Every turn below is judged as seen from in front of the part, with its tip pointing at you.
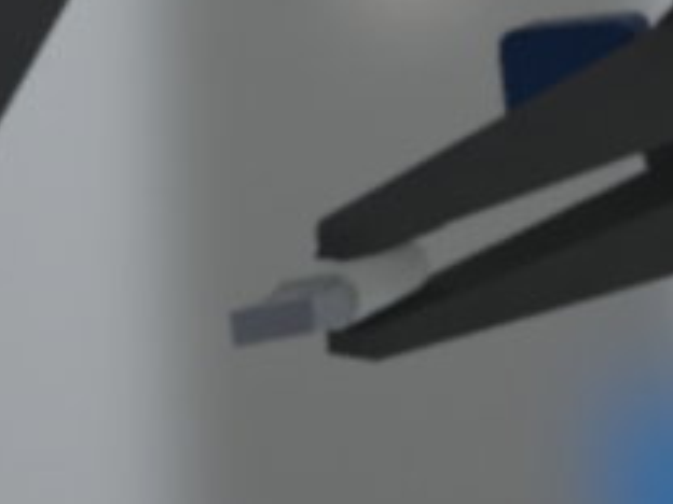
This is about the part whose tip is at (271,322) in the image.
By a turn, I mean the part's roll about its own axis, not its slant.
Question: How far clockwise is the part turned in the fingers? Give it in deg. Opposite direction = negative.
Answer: -7
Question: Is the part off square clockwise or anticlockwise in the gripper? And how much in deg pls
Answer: 7° anticlockwise
